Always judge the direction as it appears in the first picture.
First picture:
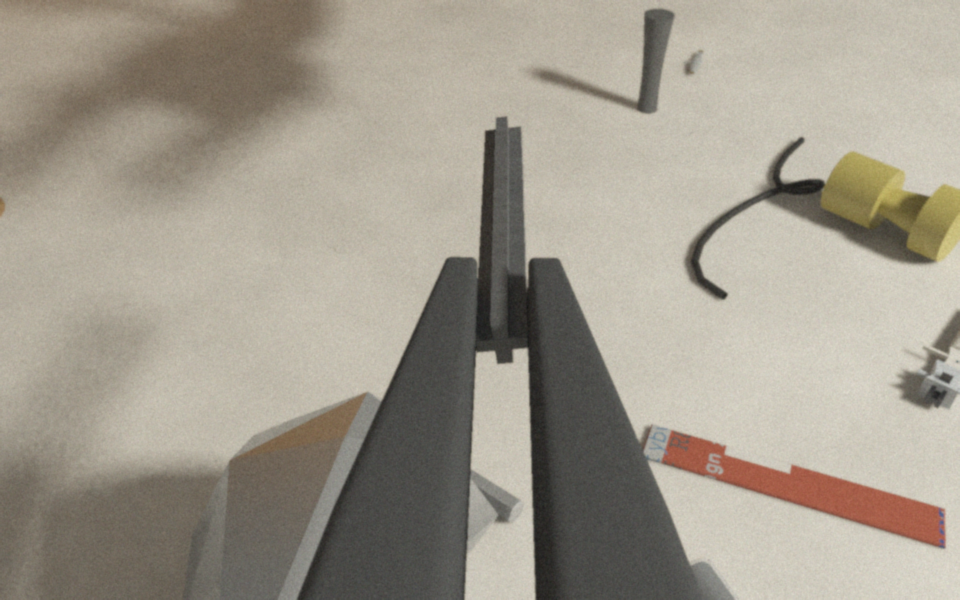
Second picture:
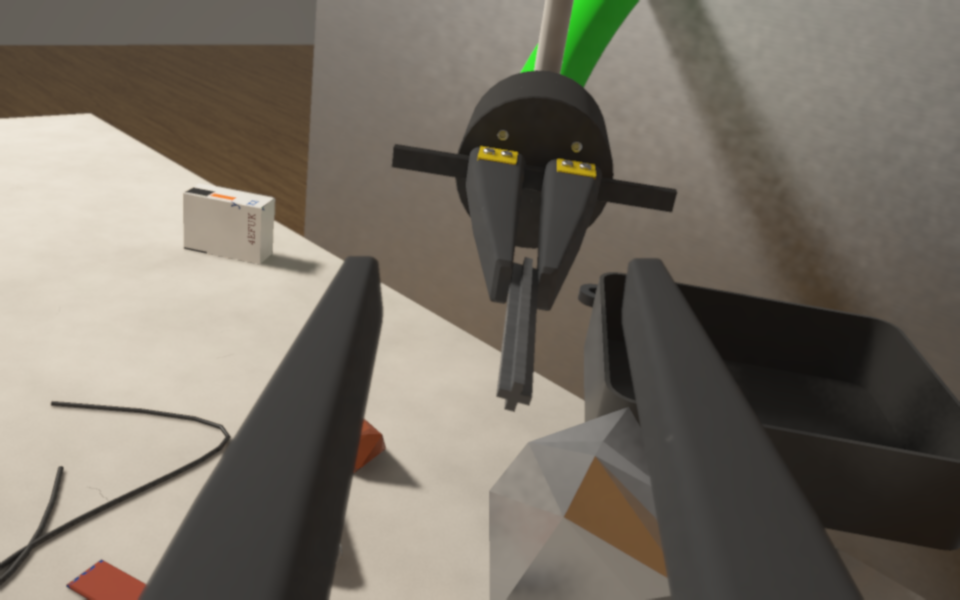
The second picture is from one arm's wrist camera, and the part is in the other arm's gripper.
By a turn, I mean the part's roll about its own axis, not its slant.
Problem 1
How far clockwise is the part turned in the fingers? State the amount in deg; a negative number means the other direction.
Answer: -7
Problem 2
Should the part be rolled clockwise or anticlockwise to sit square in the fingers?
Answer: Clockwise
